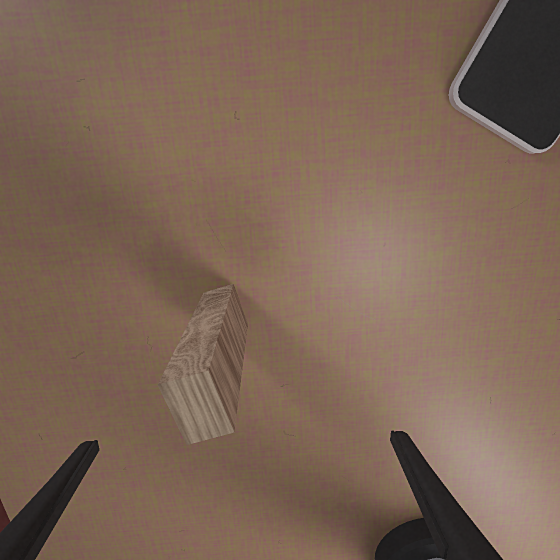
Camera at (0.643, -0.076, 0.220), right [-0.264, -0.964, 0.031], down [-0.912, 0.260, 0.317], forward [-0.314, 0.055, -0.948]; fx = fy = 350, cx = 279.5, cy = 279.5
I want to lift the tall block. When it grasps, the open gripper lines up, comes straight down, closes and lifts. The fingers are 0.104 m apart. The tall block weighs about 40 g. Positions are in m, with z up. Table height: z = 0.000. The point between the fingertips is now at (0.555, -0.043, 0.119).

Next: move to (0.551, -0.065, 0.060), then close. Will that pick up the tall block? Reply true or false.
false

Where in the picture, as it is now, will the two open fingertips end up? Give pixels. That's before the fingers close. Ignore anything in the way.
(195, 353) and (396, 348)

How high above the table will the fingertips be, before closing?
0.060 m

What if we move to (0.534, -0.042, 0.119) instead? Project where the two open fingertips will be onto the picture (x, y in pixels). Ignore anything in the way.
(120, 487) and (396, 477)

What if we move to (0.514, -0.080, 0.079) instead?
(242, 428) and (450, 421)

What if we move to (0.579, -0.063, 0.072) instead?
(166, 314) and (392, 309)

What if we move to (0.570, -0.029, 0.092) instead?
(82, 374) and (331, 367)

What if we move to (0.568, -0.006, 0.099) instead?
(22, 402) and (280, 395)

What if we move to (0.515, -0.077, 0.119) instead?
(226, 502) and (492, 492)

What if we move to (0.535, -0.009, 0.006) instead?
(141, 351) and (293, 347)
